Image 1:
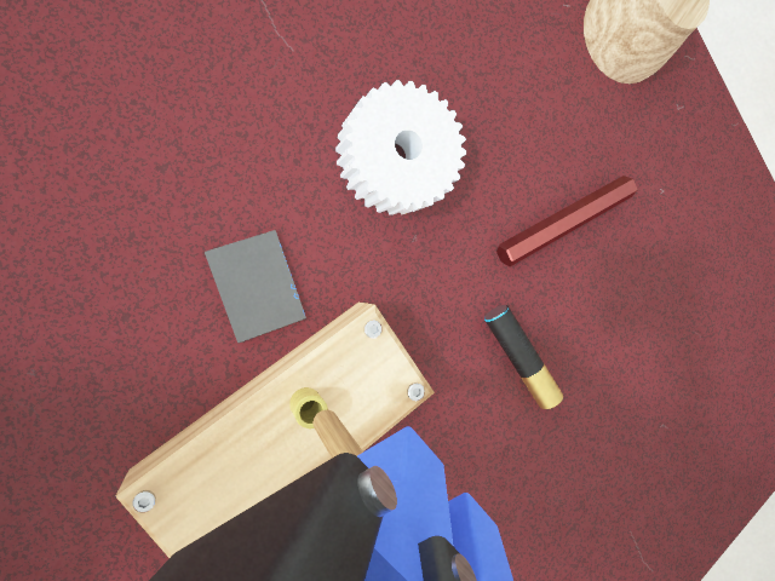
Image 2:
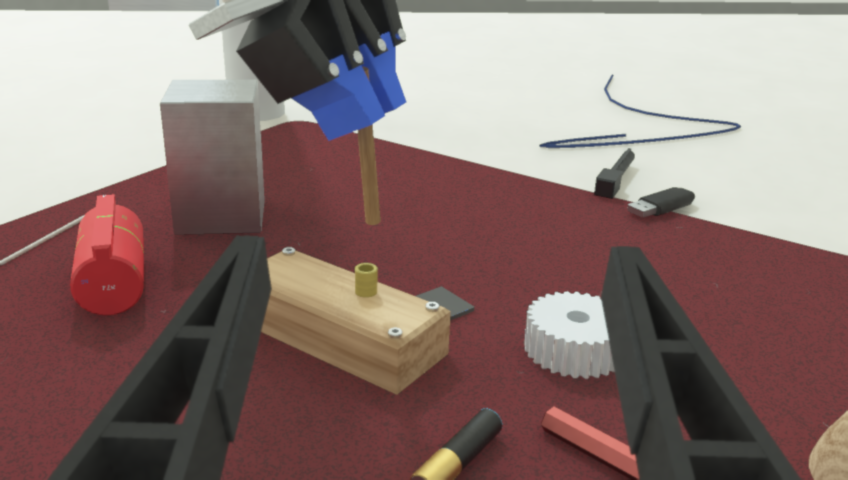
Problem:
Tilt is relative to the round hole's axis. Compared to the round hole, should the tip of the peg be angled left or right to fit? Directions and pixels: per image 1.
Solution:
Right.

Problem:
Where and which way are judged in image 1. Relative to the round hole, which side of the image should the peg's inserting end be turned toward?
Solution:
Right

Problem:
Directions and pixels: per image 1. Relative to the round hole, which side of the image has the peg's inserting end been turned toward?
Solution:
Left

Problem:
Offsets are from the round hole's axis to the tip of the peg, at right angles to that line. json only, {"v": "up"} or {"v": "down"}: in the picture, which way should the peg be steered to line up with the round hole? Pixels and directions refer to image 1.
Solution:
{"v": "down"}

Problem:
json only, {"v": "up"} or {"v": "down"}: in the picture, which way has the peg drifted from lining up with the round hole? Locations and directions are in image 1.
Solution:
{"v": "up"}

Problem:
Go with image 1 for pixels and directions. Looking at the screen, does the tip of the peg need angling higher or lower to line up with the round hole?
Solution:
Lower

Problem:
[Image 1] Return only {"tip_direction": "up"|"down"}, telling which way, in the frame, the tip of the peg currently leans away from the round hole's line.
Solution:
{"tip_direction": "up"}

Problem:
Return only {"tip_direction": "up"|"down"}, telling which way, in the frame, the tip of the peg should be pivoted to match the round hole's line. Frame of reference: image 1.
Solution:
{"tip_direction": "down"}
